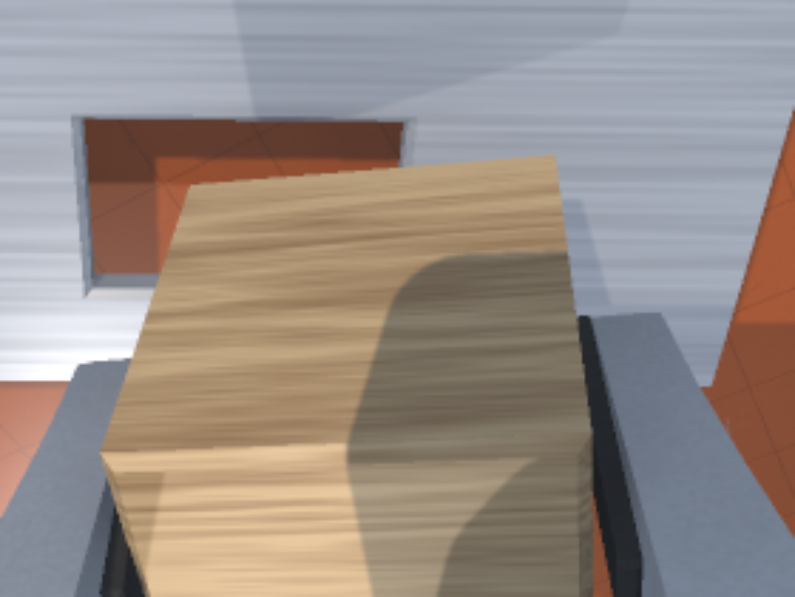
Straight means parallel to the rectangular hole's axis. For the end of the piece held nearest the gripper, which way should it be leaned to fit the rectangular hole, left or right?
right
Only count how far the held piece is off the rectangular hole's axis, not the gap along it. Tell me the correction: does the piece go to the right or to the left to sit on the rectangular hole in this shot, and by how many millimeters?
To the left, 15.8 millimeters
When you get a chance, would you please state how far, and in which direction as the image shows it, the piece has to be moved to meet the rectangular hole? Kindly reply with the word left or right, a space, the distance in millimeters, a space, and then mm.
left 15.8 mm
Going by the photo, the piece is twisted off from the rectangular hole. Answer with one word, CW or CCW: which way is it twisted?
CCW
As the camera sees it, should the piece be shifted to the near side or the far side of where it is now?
the far side
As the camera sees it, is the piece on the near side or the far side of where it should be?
the near side
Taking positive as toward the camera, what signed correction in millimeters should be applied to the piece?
-2.5 mm
